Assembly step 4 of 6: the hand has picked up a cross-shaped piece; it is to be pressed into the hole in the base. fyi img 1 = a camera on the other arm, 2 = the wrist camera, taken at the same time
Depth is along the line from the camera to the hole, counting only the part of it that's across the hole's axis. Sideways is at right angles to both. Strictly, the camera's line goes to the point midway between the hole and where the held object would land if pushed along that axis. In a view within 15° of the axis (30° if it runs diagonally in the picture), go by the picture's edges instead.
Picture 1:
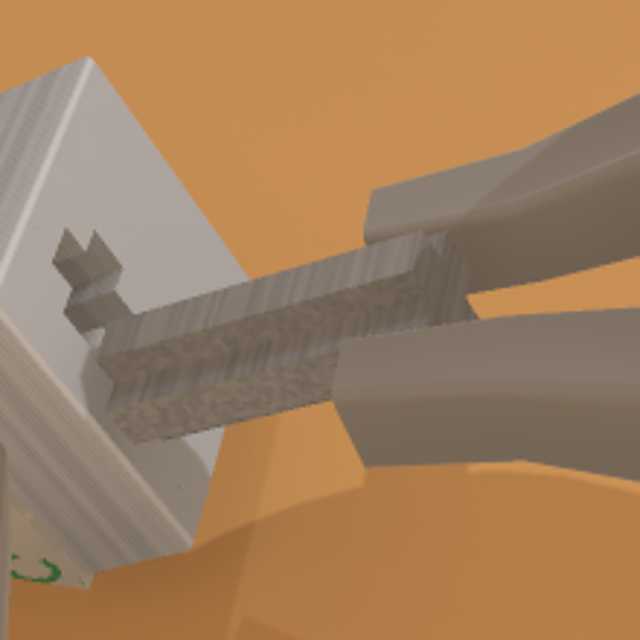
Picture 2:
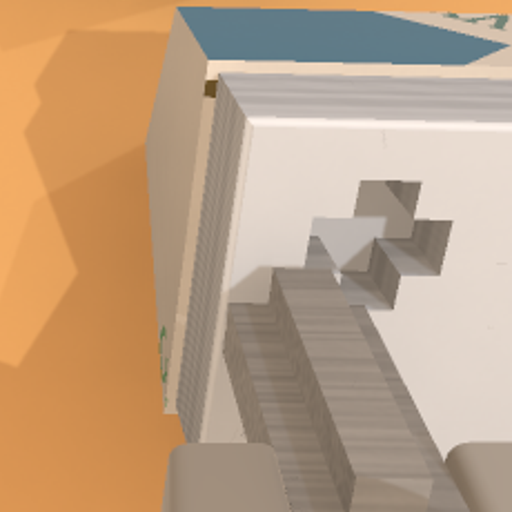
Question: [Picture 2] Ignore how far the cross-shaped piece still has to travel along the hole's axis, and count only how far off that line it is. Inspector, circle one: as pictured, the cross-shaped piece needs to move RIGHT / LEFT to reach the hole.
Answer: Right
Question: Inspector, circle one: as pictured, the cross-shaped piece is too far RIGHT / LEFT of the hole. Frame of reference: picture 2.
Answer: Left
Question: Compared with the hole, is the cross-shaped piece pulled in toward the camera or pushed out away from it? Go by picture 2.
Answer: Pushed out
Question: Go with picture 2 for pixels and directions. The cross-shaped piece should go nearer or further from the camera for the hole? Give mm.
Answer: Nearer, 2.1 mm.
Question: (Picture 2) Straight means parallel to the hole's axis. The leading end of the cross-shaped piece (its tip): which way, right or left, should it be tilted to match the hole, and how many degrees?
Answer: Left, 2°
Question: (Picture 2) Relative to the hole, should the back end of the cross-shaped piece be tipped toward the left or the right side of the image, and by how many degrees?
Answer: Toward the right side, 2 degrees
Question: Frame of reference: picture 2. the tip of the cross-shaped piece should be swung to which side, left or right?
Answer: left
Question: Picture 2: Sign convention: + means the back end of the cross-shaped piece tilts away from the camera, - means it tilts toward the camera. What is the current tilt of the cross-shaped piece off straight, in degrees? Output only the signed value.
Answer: -2
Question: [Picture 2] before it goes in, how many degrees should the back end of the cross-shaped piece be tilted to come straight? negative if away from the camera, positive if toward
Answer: -2°
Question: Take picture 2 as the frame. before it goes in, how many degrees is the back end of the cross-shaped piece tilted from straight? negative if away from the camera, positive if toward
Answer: +2°
